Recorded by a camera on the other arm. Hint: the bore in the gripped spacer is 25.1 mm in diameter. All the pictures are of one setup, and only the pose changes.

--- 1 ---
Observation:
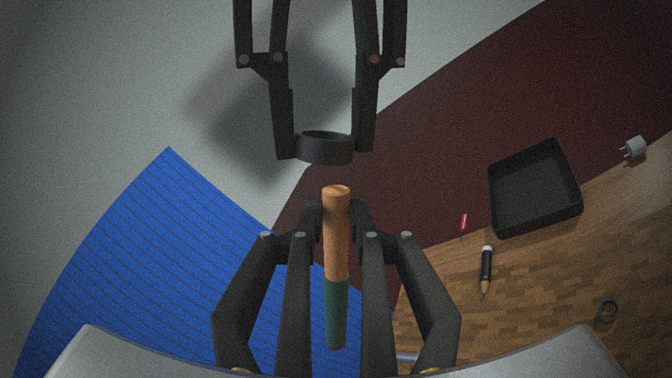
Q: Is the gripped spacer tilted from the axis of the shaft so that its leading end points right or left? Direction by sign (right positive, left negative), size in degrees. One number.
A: -7.2
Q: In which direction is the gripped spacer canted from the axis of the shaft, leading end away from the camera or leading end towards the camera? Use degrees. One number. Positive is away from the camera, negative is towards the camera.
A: -2.2
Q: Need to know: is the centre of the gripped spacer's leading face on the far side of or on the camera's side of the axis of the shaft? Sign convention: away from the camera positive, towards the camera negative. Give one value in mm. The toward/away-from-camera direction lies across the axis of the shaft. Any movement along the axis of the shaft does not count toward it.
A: -1.6
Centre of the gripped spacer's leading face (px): (322, 156)
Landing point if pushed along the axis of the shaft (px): (323, 191)

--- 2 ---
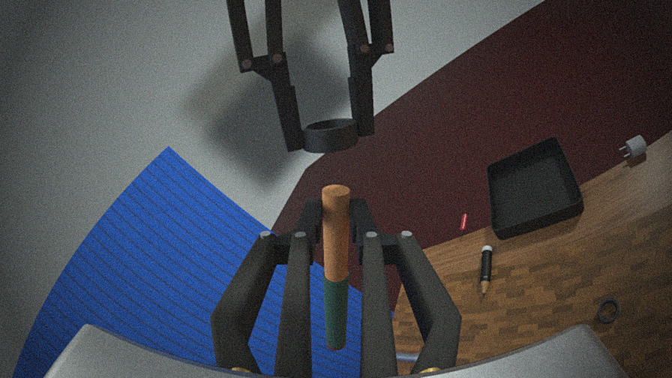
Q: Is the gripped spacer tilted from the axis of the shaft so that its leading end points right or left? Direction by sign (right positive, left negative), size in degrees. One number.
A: +7.0
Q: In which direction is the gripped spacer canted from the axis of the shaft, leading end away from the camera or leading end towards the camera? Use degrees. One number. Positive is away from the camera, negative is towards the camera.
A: +2.4
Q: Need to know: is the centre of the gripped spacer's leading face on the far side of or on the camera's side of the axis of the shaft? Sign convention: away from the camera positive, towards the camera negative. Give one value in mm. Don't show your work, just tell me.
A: +10.5
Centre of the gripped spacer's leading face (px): (330, 144)
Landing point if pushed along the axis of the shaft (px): (330, 183)

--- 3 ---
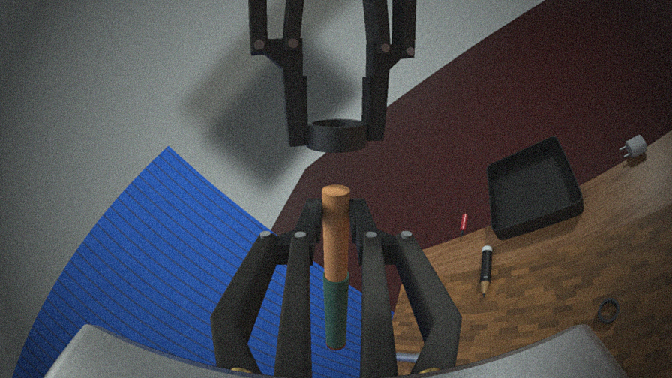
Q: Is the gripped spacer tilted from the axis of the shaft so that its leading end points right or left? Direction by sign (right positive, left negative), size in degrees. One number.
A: 0.0
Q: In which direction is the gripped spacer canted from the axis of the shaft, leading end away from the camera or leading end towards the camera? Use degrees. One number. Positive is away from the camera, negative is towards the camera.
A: 0.0
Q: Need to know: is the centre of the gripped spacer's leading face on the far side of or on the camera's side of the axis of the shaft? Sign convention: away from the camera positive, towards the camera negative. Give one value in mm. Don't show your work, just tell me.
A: 0.0
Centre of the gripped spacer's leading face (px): (335, 145)
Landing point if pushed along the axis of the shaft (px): (335, 190)

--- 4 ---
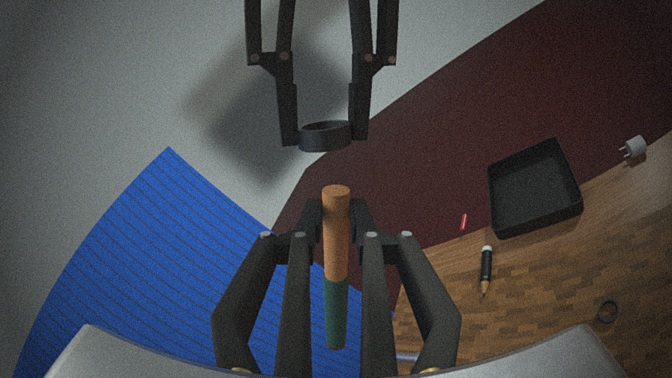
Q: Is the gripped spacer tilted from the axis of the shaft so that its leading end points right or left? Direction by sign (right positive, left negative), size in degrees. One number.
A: +5.9
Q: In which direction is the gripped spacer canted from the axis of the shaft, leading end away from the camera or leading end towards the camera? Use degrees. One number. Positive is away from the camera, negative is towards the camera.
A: +1.8
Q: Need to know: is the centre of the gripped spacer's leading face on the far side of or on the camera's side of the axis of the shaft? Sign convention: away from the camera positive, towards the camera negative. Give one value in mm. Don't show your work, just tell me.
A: +16.8
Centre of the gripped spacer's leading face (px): (325, 144)
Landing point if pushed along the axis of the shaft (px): (325, 179)

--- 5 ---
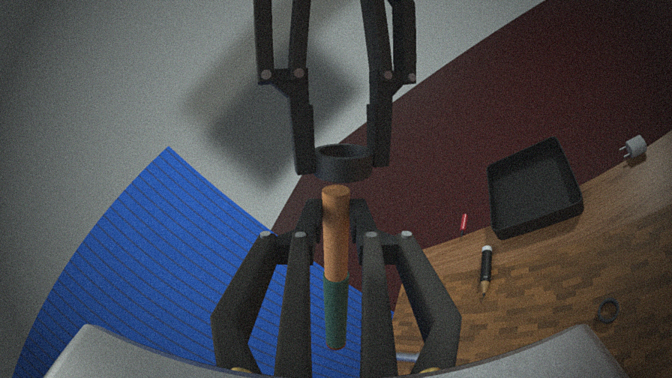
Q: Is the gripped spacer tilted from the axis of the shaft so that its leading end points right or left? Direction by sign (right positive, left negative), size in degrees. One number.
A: +0.1
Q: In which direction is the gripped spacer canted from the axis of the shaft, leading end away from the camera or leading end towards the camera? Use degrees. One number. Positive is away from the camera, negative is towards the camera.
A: 0.0
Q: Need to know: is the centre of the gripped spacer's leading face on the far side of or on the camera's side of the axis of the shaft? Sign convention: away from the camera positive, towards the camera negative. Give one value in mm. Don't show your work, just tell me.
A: -2.2
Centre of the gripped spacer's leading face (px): (342, 171)
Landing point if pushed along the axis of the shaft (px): (342, 191)

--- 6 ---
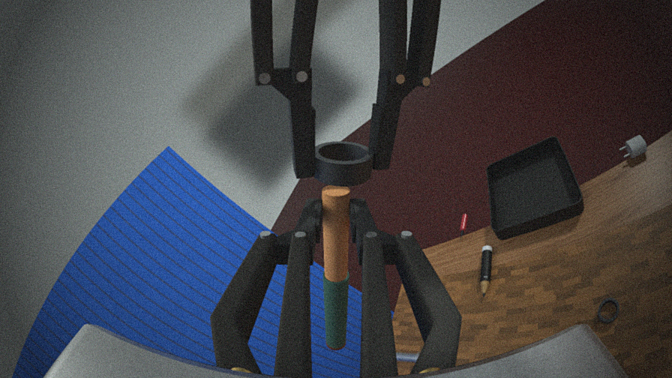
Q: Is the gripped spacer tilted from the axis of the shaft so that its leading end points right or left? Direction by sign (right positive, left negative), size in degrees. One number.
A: -1.8
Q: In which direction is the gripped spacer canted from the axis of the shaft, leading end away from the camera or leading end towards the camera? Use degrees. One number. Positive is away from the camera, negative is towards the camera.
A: +6.1
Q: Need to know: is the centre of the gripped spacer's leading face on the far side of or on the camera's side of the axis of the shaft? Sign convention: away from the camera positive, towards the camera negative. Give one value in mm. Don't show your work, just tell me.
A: -3.8
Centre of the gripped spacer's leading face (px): (341, 172)
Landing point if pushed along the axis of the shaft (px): (341, 193)

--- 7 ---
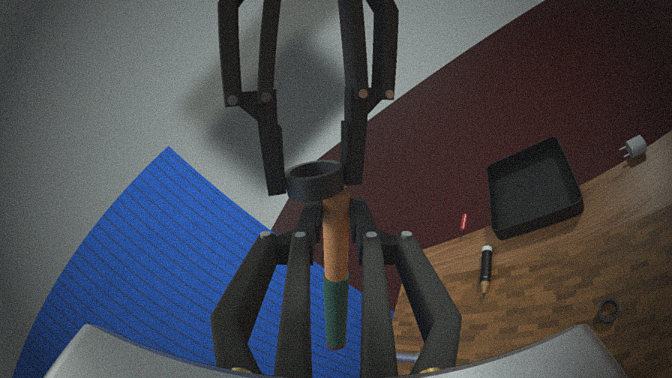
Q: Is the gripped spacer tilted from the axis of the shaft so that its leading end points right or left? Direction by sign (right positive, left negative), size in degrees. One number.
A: +7.6
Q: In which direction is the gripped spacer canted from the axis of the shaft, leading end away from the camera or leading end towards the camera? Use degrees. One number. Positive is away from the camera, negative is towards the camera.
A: -1.8
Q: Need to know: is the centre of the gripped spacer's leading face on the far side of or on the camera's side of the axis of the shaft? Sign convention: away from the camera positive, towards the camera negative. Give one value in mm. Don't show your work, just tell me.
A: -3.9
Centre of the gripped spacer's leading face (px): (316, 189)
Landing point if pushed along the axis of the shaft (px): (316, 193)

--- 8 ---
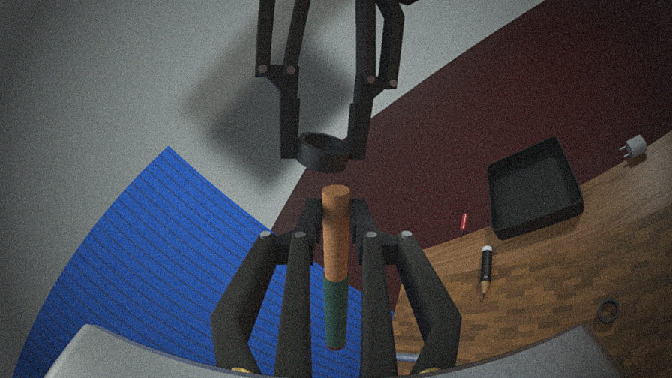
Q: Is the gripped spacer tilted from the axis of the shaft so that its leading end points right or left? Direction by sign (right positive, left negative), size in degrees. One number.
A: -15.2
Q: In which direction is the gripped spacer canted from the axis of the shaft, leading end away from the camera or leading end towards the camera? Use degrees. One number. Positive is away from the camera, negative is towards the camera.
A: +7.8
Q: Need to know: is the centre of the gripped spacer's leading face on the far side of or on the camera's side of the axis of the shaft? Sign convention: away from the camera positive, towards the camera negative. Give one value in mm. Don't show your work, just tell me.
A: +16.0
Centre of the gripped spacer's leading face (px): (320, 160)
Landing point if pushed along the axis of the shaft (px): (320, 179)
